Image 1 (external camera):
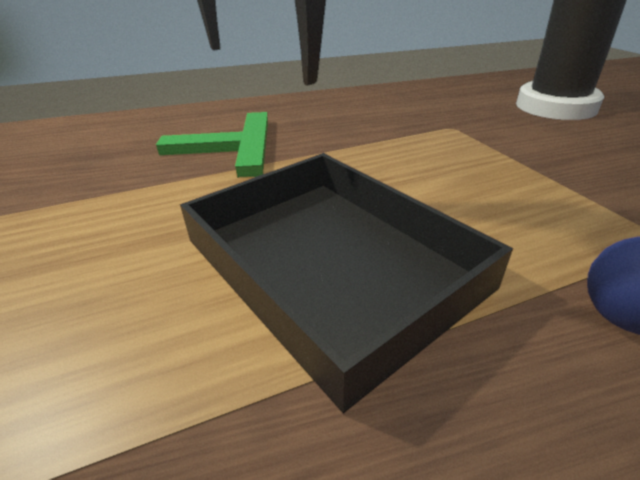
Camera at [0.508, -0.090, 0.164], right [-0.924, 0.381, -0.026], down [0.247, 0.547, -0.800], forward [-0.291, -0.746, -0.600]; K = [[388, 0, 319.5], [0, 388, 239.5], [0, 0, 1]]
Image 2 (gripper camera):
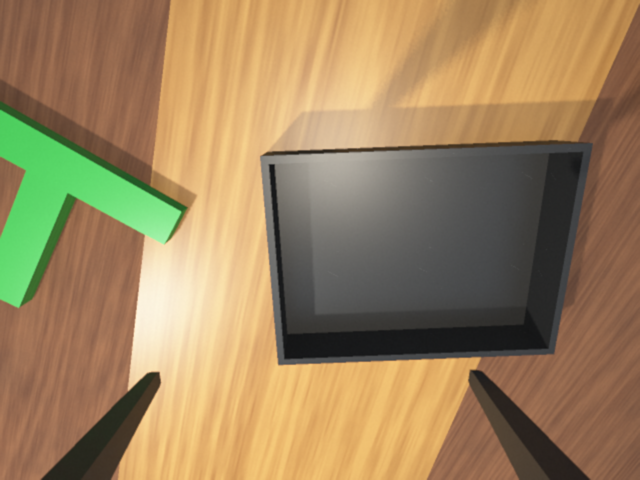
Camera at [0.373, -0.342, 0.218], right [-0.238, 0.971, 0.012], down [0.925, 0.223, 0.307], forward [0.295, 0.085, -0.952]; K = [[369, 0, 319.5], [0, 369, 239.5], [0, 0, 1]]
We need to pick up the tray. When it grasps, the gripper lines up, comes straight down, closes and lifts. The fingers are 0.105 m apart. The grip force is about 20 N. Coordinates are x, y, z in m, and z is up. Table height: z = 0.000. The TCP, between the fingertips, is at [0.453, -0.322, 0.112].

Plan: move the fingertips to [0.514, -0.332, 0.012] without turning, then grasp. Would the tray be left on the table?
Yes.
